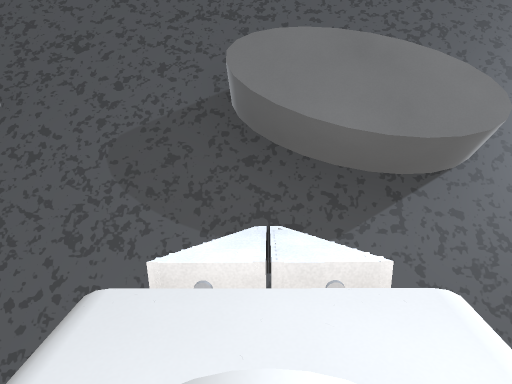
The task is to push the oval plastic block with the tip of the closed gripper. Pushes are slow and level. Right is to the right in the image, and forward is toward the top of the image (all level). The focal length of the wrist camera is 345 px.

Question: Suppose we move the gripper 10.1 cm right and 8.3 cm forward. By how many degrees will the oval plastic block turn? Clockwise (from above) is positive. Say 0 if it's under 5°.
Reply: -31

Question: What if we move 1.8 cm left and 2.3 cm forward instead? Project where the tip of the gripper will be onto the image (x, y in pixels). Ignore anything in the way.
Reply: (229, 186)

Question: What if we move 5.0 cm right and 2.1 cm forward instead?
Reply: (377, 187)

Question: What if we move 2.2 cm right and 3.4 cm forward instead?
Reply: (312, 163)
